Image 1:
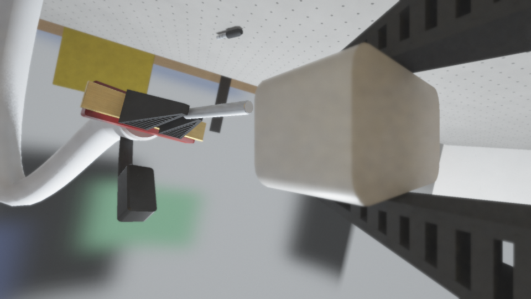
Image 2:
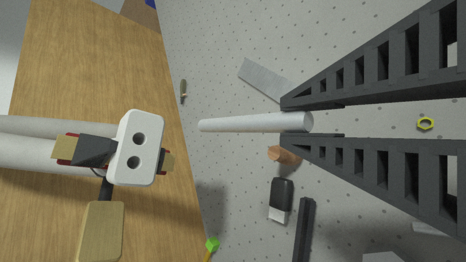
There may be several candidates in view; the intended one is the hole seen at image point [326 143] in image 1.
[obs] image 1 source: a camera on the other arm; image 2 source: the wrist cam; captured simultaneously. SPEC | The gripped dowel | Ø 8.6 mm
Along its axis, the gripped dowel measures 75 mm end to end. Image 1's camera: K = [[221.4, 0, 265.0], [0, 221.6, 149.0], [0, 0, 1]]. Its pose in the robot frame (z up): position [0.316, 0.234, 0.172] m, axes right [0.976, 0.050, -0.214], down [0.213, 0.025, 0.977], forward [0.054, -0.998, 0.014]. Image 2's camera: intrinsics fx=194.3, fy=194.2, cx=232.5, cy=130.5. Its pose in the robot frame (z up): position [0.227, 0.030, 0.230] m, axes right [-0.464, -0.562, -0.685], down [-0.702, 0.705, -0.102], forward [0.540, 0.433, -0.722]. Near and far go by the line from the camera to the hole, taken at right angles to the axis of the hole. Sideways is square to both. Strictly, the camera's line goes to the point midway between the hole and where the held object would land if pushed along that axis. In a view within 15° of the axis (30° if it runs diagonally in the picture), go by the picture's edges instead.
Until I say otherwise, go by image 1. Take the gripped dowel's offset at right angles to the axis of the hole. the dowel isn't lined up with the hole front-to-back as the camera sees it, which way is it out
back, away from the camera
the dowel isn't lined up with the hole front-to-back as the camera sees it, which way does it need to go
forward, toward the camera
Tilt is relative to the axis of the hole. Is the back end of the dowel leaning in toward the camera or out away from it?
toward
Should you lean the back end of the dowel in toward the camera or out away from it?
away
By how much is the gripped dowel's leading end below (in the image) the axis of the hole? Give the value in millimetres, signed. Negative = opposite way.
-22.8
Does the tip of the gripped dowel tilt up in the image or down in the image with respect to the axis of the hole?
Down
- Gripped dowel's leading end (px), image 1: (249, 107)
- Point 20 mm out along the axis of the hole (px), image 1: (290, 144)
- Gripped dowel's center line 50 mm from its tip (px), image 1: (203, 111)
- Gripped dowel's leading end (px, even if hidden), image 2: (202, 125)
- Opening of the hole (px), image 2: (139, 138)
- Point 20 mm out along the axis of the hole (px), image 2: (146, 135)
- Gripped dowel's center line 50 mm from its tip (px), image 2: (258, 123)
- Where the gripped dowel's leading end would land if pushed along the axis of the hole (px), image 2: (169, 138)
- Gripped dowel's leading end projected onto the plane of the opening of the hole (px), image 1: (334, 86)
